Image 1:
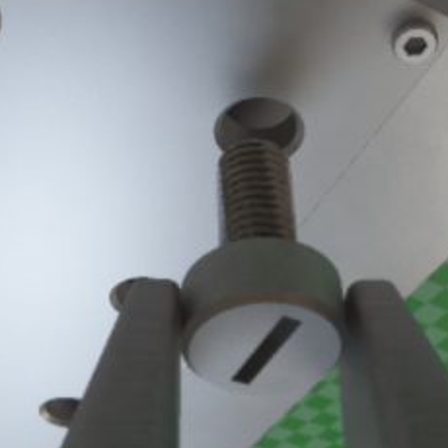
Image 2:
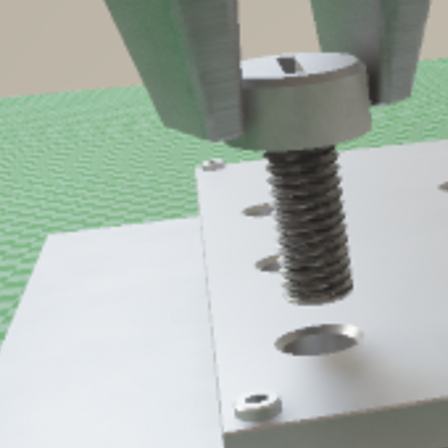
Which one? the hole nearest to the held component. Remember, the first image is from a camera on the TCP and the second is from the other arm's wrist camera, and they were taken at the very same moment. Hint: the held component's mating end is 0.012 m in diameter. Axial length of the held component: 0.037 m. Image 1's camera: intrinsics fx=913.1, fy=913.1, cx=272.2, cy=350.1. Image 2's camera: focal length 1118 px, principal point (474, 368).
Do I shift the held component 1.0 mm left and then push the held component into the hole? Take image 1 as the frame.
No. That move goes the wrong way. Tilt the held component's rear end 3 deg to the far side, pivoting on its tip. Shift the held component 1.0 mm right. Then push it straight in.

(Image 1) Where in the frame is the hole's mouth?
(259, 132)

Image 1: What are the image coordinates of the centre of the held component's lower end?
(253, 166)

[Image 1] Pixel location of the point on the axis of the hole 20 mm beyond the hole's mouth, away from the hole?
(261, 223)

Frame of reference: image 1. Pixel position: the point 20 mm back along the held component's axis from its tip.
(259, 259)

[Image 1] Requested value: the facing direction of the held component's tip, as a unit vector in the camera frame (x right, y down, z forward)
[-0.05, -0.80, 0.60]

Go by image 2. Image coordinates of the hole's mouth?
(319, 339)

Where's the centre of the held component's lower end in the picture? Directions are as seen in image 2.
(318, 293)

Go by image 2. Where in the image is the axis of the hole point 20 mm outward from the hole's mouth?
(304, 222)

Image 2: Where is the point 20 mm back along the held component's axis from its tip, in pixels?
(303, 174)

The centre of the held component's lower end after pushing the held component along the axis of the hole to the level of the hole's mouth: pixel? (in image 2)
(324, 337)

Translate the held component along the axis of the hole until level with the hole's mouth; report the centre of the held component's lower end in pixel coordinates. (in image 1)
(252, 133)
